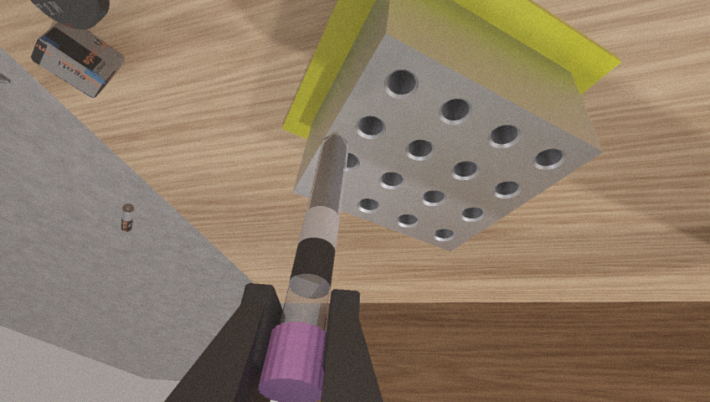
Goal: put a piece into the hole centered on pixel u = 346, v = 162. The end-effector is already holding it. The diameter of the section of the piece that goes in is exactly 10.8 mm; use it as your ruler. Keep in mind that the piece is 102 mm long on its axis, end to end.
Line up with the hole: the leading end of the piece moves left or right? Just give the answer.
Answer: Right

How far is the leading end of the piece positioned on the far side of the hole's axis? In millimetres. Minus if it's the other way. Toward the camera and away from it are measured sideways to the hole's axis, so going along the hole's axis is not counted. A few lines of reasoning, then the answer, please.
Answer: Leading end at [337, 133], hole at [346, 162]
Gap along the axis ≈ 16.1 mm
Pushed straight in, it lands at [342, 108]
Its miss has a component of 51.3 px toward the camera
Scale that way ≈ 1.56 px/mm
Offset = 51.3 / 1.56 = 32.9 mm
Final answer: -32.9

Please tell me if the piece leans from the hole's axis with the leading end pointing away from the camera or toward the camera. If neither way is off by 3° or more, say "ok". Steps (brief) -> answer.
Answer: If it were straight, the piece would be seen about 43° from end-on
It's seen about 32° from end-on
Its back end leans 43 - 32 = 11° toward the camera, so its leading end points away from the camera
Final answer: Away

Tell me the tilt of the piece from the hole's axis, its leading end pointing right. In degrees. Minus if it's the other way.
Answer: -1
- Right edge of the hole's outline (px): [357, 164]
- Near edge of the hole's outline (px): [348, 154]
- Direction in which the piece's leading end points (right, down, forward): [0.06, -0.66, 0.75]
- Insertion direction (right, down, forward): [0.11, -0.79, 0.60]
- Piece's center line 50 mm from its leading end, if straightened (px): [315, 236]
